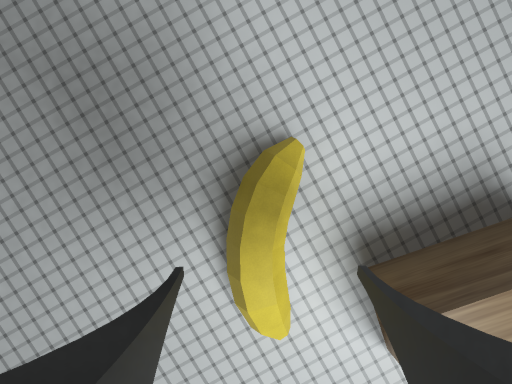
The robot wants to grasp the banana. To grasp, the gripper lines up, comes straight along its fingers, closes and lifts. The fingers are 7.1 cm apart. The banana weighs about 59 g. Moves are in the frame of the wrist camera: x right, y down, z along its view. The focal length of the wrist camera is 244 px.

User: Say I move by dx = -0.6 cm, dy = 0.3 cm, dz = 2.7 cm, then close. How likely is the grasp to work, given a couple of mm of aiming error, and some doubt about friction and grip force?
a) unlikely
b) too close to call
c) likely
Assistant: b

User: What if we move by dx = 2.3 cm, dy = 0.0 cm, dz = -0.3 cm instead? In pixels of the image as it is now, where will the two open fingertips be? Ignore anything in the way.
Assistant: (239, 273) and (418, 272)
